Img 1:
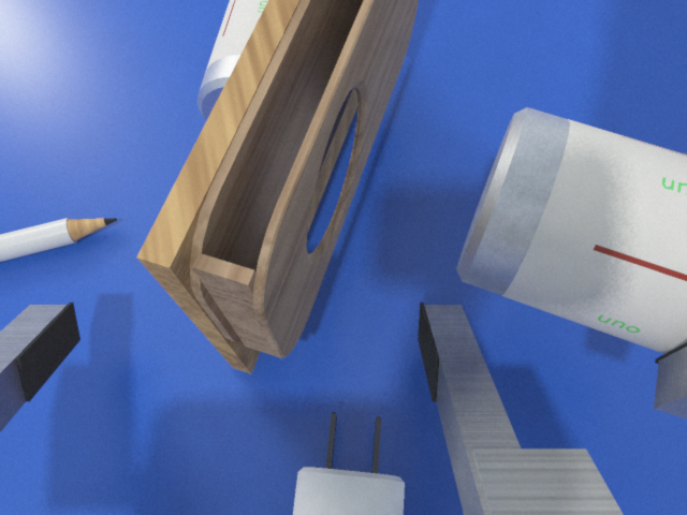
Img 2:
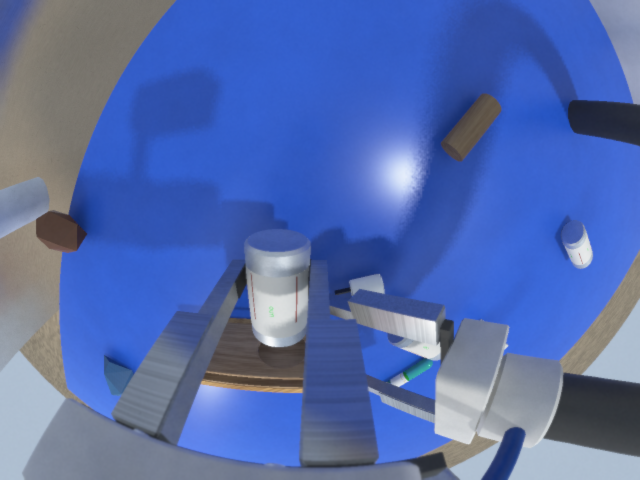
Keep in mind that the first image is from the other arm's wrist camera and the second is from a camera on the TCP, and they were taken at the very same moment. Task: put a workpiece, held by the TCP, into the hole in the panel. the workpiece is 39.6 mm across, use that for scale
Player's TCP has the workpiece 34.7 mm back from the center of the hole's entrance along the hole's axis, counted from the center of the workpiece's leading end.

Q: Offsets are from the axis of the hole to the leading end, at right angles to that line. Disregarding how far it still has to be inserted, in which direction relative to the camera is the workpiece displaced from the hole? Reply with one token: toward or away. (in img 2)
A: toward
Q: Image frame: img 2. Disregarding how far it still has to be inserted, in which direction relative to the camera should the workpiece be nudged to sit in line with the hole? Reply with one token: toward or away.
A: away
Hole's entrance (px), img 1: [339, 174]
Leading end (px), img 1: [484, 193]
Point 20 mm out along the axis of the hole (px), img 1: [416, 196]
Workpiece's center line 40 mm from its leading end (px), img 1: [670, 255]
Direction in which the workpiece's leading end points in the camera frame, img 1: [-0.93, -0.34, 0.16]
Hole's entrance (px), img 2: [282, 348]
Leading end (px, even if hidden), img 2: [279, 329]
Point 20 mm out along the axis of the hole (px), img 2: [280, 331]
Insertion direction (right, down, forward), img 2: [0.00, 0.93, 0.38]
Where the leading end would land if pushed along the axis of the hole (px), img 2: [283, 359]
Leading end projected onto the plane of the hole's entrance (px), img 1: [334, 152]
